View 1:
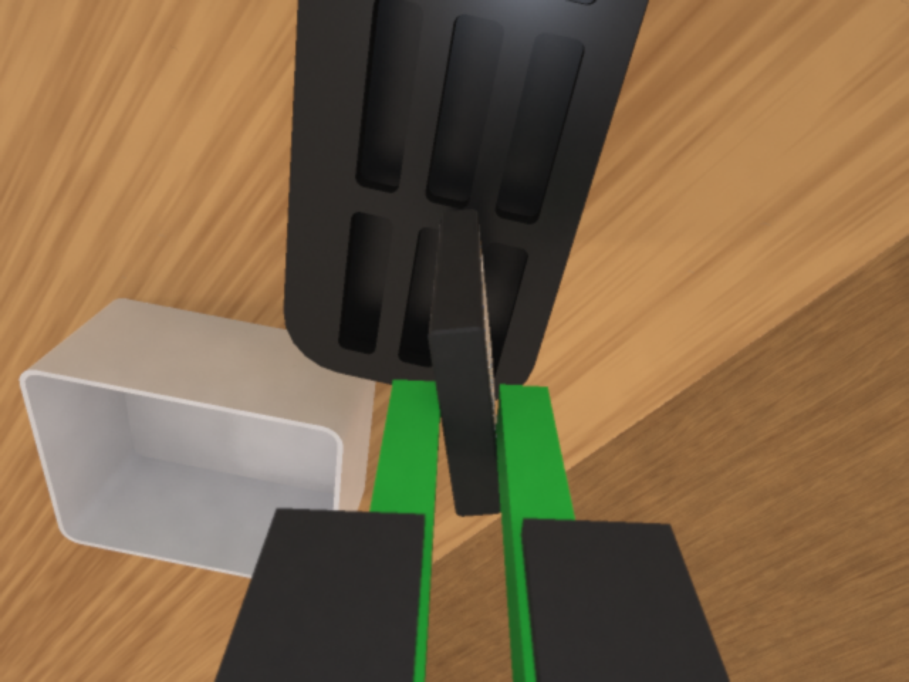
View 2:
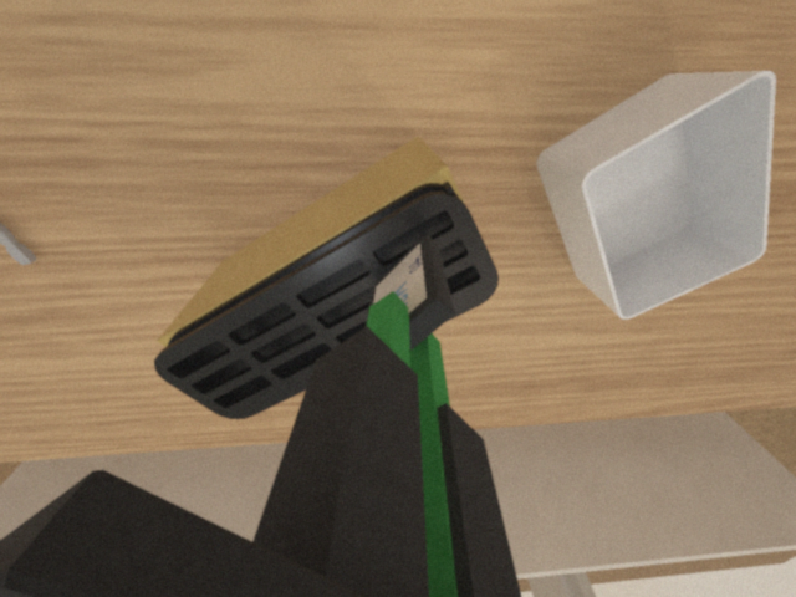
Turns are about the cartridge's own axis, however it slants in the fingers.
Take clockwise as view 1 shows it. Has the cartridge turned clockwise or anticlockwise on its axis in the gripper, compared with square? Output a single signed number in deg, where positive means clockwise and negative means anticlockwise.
-9

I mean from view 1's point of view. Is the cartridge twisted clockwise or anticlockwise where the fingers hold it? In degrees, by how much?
Anticlockwise, 9°
